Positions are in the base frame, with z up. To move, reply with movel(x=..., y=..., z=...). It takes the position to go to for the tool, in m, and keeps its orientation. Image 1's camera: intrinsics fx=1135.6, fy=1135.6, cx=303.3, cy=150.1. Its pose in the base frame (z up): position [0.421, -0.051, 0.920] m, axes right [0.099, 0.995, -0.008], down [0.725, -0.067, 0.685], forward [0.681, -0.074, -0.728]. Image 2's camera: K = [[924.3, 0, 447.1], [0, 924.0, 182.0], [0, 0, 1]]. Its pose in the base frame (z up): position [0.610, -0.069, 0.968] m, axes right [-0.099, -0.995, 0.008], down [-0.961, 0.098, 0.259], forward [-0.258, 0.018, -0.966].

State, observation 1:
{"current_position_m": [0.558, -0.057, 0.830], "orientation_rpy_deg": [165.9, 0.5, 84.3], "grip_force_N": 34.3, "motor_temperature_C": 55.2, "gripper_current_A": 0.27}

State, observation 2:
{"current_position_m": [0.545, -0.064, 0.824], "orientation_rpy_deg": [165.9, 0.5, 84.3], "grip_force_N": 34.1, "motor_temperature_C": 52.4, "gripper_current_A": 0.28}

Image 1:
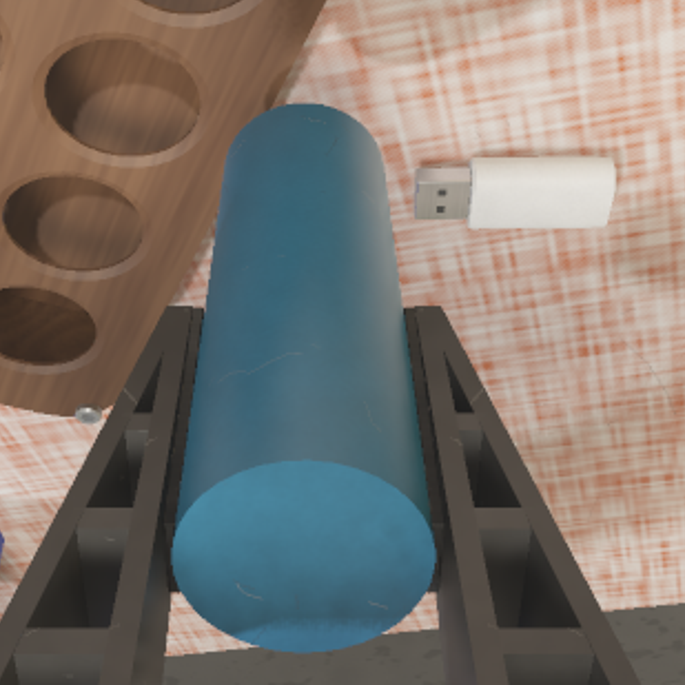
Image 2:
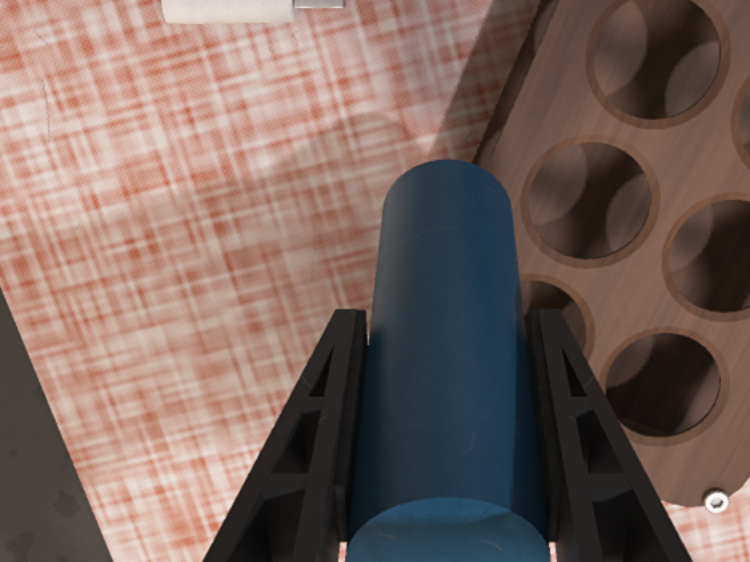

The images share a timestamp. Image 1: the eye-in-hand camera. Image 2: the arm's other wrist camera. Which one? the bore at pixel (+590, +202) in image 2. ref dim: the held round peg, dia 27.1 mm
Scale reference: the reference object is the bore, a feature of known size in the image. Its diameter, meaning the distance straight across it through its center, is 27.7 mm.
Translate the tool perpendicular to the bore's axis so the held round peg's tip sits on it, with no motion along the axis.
movel(x=0.540, y=-0.096, z=0.824)
